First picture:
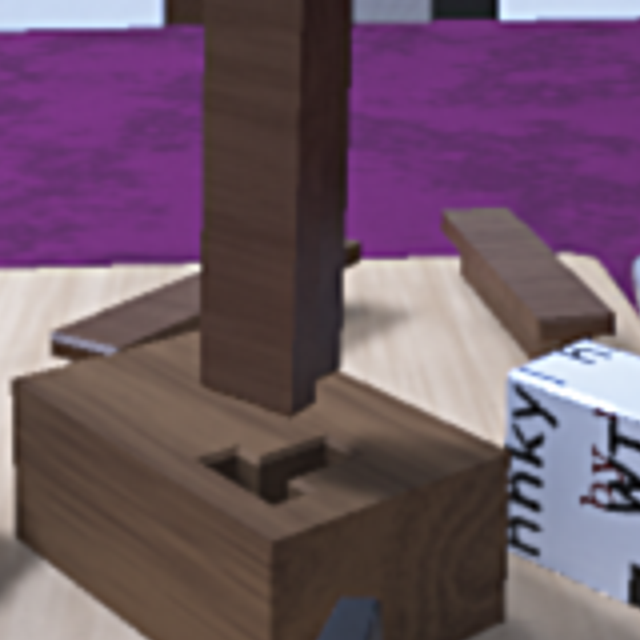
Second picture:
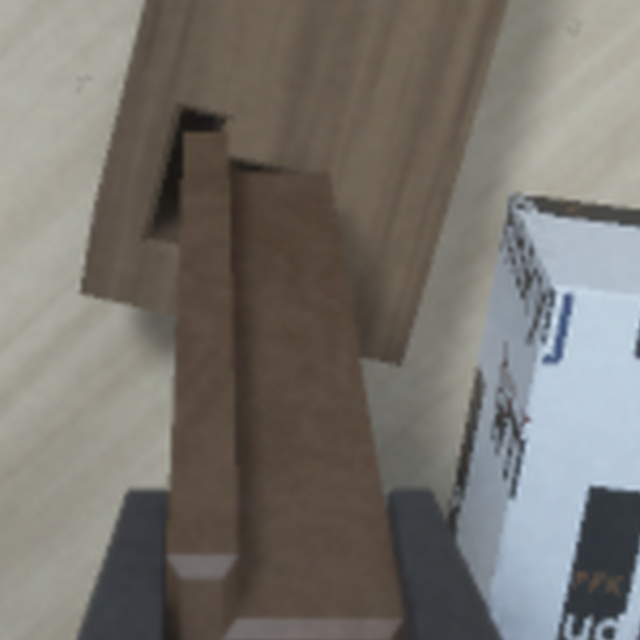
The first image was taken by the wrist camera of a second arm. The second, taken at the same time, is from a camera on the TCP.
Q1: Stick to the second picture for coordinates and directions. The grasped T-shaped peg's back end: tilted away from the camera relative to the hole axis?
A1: yes

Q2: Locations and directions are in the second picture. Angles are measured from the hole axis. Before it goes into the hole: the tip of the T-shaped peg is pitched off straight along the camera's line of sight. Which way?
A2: Toward the lens

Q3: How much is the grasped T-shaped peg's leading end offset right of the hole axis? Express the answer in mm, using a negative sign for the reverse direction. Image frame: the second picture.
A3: 3.0

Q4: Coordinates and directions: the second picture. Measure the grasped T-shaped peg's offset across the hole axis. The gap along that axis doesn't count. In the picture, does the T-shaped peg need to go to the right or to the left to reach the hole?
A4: It needs to go to the left.

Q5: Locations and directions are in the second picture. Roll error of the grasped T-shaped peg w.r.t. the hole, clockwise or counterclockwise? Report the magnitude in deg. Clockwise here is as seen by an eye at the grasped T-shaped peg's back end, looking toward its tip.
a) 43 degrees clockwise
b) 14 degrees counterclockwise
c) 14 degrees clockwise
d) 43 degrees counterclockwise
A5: b

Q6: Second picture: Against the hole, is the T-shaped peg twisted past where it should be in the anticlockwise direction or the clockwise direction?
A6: anticlockwise

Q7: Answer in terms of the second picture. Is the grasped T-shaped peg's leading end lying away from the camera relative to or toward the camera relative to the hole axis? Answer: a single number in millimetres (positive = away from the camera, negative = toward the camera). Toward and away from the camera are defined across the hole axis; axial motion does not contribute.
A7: -3.5

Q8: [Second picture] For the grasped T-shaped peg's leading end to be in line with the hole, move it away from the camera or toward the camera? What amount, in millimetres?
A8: 3.5 mm away
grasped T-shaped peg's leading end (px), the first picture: (285,386)
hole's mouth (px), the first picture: (290,462)
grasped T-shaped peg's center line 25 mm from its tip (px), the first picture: (288,232)
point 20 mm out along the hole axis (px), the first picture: (291,338)
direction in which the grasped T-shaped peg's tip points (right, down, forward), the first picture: [-0.07, 0.98, 0.21]
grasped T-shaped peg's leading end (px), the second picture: (256,196)
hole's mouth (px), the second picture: (233,192)
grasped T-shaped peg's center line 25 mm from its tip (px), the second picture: (262,286)
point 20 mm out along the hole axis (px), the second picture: (236,254)
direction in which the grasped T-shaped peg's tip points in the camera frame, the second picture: [0.00, -0.25, 0.97]
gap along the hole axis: 10.5 mm
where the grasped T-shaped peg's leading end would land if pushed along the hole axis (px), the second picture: (254,166)
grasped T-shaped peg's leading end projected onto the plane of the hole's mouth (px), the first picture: (284,450)
